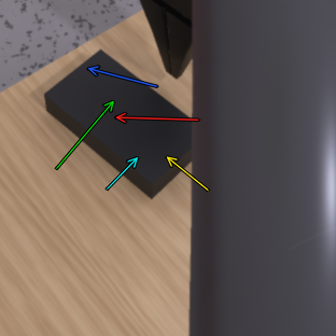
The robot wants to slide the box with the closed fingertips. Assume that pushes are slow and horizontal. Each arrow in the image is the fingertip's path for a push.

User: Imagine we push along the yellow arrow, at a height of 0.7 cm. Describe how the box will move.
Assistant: It slides along with almost no turn.
